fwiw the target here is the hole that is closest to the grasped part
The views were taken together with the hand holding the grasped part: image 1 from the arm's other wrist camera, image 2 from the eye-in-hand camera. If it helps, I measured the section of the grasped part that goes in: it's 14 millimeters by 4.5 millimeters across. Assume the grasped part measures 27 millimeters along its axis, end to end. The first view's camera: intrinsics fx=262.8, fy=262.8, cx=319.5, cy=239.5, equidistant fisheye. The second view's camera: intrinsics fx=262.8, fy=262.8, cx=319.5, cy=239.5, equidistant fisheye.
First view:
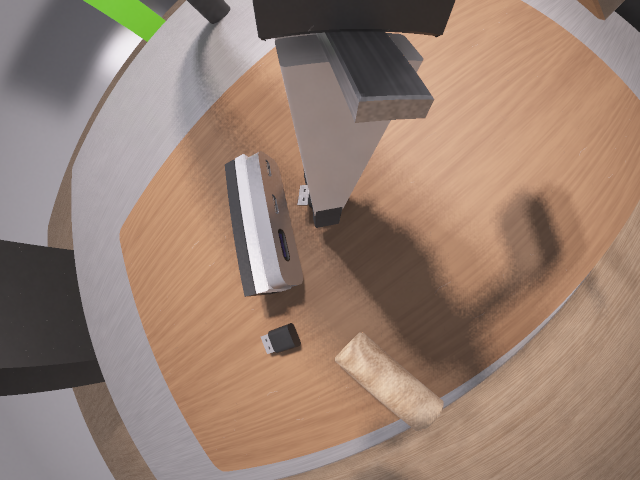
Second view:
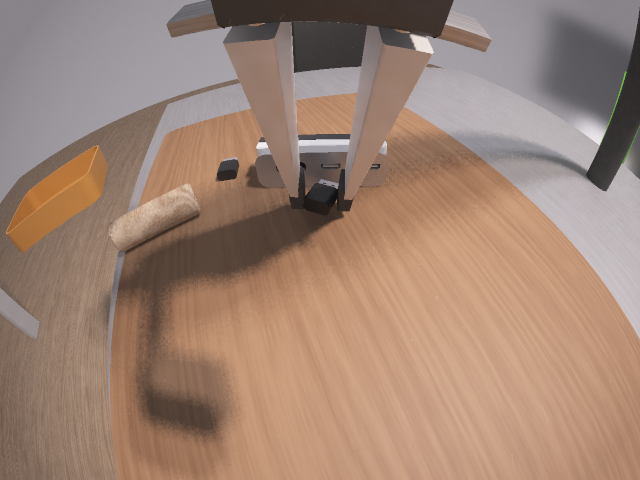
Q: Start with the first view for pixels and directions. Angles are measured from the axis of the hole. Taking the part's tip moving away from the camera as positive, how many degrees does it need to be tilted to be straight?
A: -11°

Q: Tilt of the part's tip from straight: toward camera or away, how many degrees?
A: Away, 11°

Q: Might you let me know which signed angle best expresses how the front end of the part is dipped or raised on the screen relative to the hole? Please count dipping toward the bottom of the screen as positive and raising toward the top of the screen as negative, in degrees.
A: -17°

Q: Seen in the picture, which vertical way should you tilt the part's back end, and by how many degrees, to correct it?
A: Up, 17°

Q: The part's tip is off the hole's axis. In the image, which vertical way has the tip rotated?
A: Up

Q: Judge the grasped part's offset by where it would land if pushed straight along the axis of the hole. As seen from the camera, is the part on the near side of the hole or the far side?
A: far

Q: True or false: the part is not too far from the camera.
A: False

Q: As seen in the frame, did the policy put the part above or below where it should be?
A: Below

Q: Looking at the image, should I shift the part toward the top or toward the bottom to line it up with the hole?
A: Shift it toward the top of the image.
